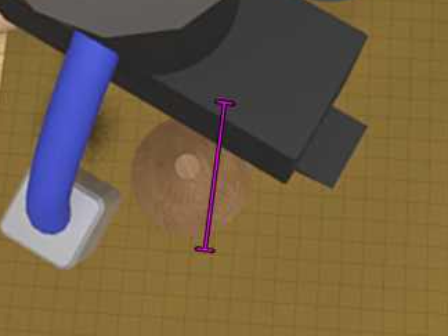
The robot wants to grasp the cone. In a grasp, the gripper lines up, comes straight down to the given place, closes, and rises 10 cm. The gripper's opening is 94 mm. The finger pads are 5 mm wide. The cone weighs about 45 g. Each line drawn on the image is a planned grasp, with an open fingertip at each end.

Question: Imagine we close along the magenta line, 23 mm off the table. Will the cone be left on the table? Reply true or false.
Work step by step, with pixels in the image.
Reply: Open fingertips: (205, 249) and (224, 102)
Way in: clear.
The fingers overlap it by 6 mm from their tips.
They meet a corner or a slope.
That's too steep for friction to hold.
Answer: true
